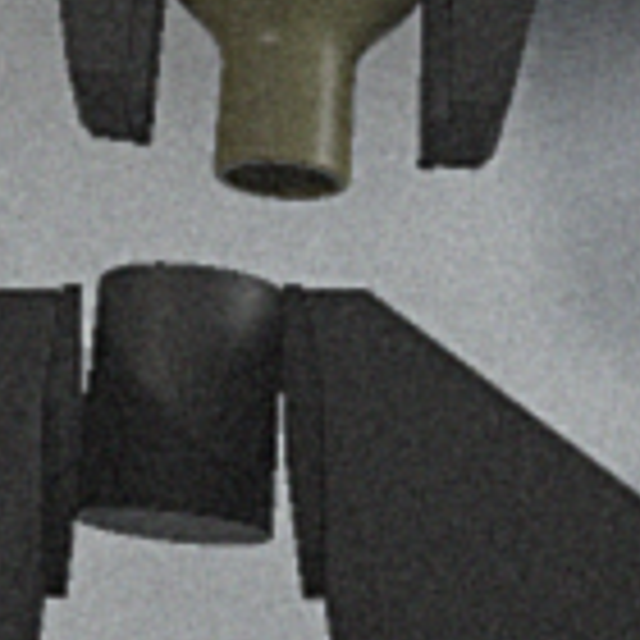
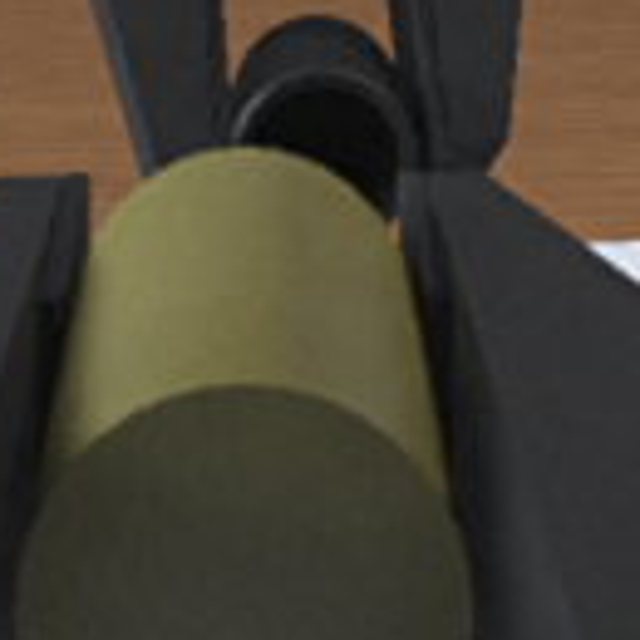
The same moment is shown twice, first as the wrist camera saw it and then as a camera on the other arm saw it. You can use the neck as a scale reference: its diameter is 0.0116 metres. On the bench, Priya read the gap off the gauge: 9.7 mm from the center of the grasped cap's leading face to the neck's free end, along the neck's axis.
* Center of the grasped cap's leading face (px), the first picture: (192, 287)
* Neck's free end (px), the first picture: (281, 181)
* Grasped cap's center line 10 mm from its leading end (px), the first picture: (181, 418)
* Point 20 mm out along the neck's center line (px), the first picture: (264, 435)
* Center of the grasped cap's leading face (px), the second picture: (323, 162)
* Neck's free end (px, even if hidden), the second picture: (244, 226)
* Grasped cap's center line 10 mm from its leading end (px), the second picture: (319, 125)
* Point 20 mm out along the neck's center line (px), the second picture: (244, 146)
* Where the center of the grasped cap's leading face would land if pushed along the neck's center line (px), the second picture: (328, 202)
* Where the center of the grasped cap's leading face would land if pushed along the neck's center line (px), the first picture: (202, 167)
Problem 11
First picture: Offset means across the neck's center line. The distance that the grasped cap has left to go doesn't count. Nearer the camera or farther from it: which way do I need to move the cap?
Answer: Farther from it.
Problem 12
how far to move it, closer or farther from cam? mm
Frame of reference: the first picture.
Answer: farther, 1.6 mm
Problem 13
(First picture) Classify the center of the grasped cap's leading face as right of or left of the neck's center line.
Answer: Left
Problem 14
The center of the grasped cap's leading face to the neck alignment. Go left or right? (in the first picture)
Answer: Right
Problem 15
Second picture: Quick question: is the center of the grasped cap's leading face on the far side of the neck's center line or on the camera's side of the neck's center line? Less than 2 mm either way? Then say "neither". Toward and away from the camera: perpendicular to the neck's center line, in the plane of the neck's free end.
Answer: neither
